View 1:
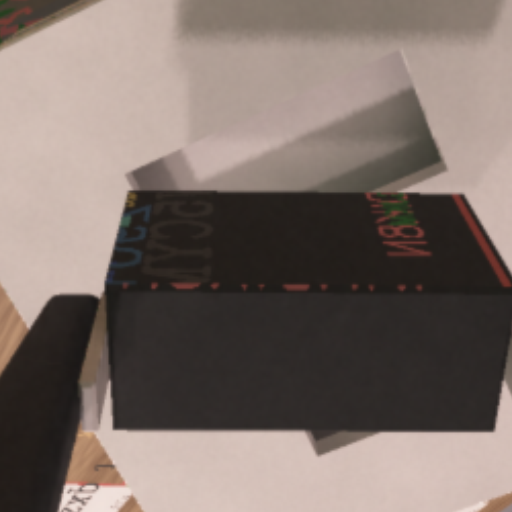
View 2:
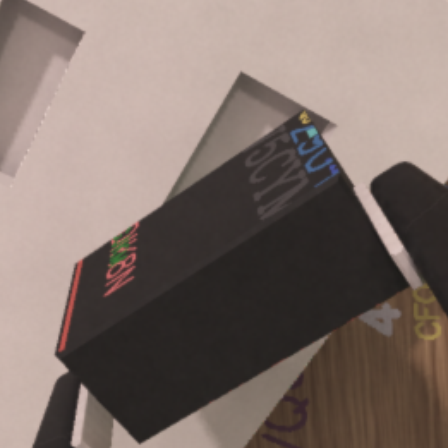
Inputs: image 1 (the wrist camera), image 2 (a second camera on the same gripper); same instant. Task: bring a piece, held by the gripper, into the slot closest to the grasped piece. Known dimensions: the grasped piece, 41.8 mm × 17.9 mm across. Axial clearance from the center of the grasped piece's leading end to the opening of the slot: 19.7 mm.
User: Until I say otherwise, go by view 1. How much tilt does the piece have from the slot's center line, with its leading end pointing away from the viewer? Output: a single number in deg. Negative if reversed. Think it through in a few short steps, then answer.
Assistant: Leading end at [293, 255]
20 mm back along its center line: [304, 330]
If it were straight, that would be at [304, 325]
The difference has a component of 5.7 px away from the viewer
At about 8.02 px/mm, that's 5.7 / 8.02 = 0.7 mm
Its tail end leans asin(0.7 / 20) = 2° that way, so its leading end points toward the viewer
=> -2
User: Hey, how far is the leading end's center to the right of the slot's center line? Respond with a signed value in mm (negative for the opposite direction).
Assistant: -1.0
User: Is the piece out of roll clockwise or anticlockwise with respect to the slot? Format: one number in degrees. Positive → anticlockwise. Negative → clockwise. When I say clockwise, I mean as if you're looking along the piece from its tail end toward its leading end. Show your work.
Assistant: Across its leading end, its midline runs from [136, 253] to [449, 256]
Matched to the slot, that would run from [153, 313] to [441, 193]
So it's rolled about 25° clockwise
=> -25
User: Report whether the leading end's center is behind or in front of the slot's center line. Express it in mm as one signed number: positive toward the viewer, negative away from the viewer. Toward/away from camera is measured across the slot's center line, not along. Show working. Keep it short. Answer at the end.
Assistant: View 1: leading end at [293, 255], slot at [286, 172]
View 2: leading end at [218, 232], slot at [224, 203]
Let g be the gap along the axis, d the offset away from view 1's camera, and s the offset to the right in view 1
s ≈ -1.0 mm
In view 1 it looks 10.6 mm out along the axis: 0.31 g + 0.95 d + 0.01 s = 10.6
In view 2 it looks 4.1 mm out along the axis: 0.42 g - 0.75 d + 0.52 s = 4.1
Solving: g = 19.6 mm, d = 4.8 mm
=> -4.8
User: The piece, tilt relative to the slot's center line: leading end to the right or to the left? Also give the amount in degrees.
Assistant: Right, 1°
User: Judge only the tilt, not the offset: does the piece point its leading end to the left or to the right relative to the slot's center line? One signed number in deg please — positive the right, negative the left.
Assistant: 1
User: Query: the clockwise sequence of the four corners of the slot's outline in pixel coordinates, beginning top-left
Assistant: [124, 174], [402, 48], [448, 170], [182, 283]
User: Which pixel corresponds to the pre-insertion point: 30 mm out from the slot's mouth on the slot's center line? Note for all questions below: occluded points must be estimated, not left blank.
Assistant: [301, 251]
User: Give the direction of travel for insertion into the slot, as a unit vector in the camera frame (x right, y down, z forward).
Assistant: [-0.02, -0.44, 0.90]
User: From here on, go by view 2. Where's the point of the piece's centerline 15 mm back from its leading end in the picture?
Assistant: [224, 277]
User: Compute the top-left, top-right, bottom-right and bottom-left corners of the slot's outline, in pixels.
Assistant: [240, 71], [337, 125], [210, 316], [120, 275]
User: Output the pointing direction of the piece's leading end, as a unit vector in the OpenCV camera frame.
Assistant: [-0.02, -0.47, 0.88]
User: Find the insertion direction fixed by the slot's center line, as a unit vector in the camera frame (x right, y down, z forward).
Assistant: [-0.03, -0.50, 0.87]
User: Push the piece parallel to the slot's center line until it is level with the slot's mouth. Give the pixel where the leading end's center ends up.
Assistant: [209, 183]
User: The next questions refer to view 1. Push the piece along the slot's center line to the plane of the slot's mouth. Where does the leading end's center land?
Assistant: [284, 203]
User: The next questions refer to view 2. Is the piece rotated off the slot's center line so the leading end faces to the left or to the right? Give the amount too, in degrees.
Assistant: Right, 1°
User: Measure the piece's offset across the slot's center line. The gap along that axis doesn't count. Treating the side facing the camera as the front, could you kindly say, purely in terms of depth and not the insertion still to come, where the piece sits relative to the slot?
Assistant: In front of it
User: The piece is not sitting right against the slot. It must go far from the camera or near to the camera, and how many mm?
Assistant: Far from the camera, by 4.4 mm.
